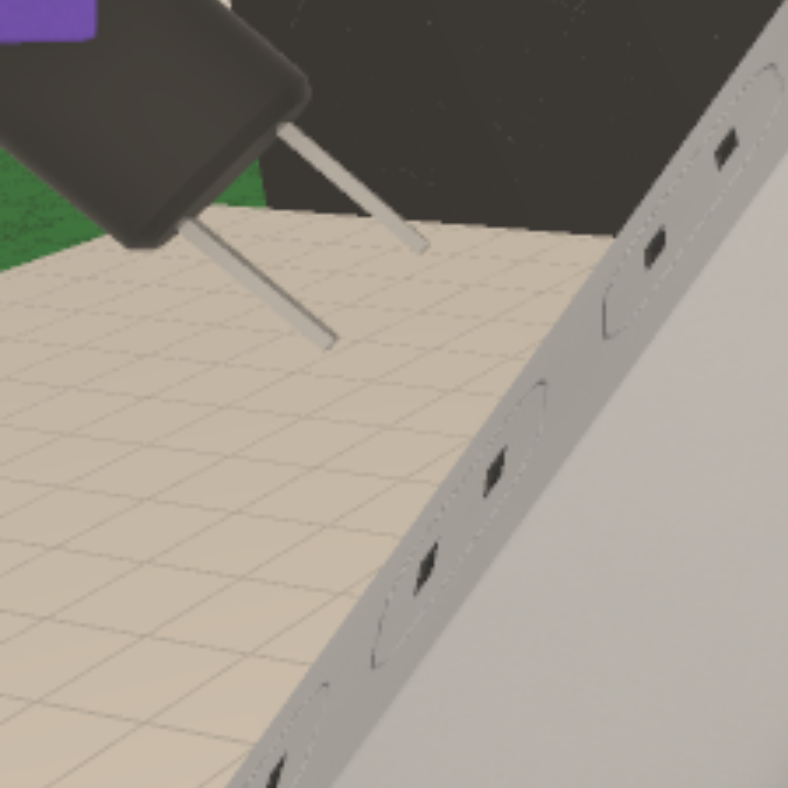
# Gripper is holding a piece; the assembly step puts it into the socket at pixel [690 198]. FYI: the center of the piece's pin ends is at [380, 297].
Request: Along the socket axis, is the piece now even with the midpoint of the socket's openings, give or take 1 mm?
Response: No

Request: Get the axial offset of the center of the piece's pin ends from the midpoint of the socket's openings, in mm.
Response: 19.4

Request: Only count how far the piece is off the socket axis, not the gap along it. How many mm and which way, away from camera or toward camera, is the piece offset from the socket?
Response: 5.0 mm away from the camera.

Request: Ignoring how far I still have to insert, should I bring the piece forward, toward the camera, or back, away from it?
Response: I should bring it forward.

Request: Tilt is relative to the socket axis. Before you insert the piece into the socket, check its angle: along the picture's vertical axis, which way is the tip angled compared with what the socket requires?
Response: Down

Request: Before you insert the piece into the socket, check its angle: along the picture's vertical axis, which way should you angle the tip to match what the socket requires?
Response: Up

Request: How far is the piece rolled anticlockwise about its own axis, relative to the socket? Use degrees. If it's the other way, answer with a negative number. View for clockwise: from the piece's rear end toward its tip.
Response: 14

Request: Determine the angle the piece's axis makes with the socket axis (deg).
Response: 11
